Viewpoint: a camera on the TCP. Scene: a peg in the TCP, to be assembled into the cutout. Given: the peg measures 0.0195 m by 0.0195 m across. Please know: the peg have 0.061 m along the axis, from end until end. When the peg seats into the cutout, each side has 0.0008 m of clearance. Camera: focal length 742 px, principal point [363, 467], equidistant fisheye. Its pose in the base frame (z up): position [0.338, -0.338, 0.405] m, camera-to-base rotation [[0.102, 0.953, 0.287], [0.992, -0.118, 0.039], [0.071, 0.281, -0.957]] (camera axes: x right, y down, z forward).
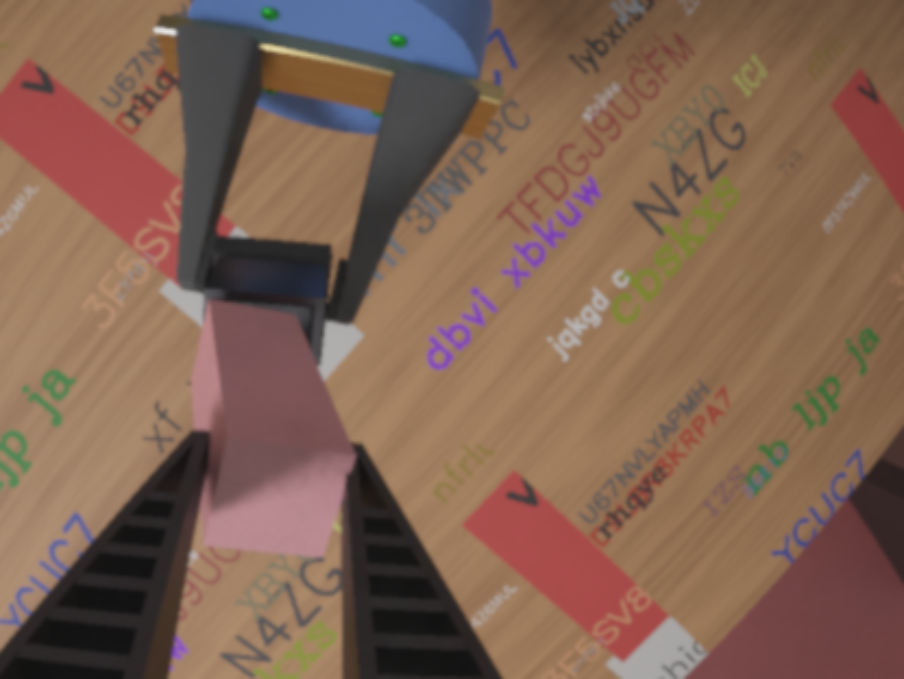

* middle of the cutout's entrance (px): [260, 348]
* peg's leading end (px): [242, 347]
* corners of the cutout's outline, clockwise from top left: [216, 301], [311, 309], [303, 392], [213, 385]
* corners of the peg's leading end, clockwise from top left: [208, 299], [295, 314], [274, 393], [191, 380]
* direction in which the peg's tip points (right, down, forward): [-0.23, -0.52, 0.82]
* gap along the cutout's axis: 4.3 mm
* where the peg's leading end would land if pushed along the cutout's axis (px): [244, 339]
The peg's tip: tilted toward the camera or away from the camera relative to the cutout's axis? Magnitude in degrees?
away, 5°
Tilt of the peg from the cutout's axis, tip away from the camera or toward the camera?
away
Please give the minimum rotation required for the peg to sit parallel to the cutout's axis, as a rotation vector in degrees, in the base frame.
[11, 1, -3]
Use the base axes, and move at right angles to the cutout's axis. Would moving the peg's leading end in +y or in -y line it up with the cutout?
+y
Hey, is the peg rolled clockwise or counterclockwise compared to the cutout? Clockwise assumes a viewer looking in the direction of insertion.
clockwise
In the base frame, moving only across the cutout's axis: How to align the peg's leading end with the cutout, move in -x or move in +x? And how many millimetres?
+x, 2.5 mm
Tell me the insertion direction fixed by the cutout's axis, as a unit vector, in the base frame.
[-0.30, 0.06, -0.95]
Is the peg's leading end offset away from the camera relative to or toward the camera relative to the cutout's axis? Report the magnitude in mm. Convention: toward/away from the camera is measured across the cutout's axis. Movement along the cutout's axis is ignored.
toward, 1.3 mm
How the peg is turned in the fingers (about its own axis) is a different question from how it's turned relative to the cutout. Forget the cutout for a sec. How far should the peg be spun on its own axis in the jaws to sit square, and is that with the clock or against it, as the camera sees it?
10 degrees against the clock
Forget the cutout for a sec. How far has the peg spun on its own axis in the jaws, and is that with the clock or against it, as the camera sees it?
10 degrees with the clock
